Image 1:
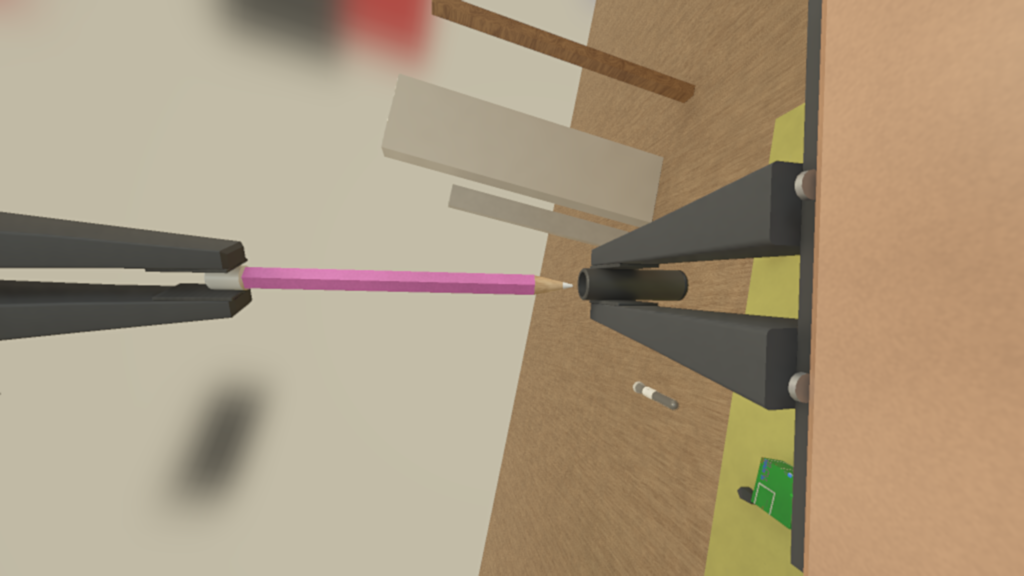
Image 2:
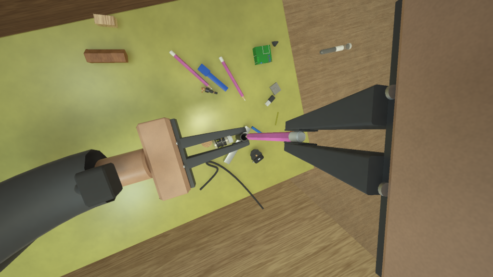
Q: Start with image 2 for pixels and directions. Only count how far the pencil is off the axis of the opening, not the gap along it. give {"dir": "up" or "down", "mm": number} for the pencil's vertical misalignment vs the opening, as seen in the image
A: {"dir": "up", "mm": 1.1}

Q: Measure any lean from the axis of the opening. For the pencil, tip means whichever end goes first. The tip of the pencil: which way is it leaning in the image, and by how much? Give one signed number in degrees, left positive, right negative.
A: 7°

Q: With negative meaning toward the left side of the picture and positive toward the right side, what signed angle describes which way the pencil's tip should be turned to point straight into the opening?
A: +7°
